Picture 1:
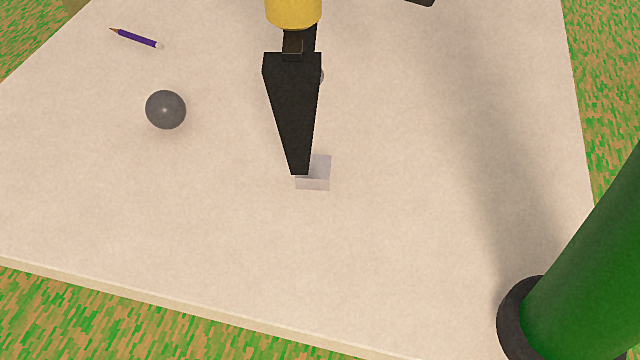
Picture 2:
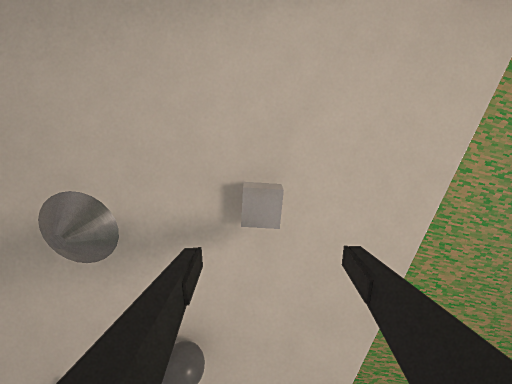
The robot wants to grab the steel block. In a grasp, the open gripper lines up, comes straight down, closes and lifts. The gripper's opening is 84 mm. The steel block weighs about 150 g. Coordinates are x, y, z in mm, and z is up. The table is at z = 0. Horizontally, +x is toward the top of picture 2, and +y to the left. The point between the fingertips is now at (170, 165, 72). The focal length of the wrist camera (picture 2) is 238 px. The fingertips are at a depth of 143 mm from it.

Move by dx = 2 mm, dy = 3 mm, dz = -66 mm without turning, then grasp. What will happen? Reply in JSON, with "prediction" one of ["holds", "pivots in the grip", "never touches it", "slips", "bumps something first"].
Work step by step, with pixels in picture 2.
Open fingertips: (215, 213) and (312, 212)
Their height above the table: 6 mm
Way in: clear.
The fingers overlap it by 12 mm from their tips.
Width at the pads: 32 mm
Once gripped, the pads press on it head-on.
Weight: about 150 g
Center of mass: (261, 204), 8 mm horizontally from the middle of where it's gripped
The pads can hold that.
Answer: {"prediction": "holds"}

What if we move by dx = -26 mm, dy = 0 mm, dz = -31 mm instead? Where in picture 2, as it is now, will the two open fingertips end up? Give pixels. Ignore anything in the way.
(213, 264) and (324, 263)

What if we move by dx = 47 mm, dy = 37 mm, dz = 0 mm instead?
(129, 180) and (284, 179)

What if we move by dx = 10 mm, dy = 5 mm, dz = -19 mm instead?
(200, 227) and (326, 226)

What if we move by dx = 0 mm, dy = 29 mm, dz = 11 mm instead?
(147, 267) and (298, 265)

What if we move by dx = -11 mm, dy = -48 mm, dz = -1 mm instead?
(281, 272) and (417, 270)

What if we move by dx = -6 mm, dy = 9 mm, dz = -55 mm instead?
(205, 226) and (306, 225)
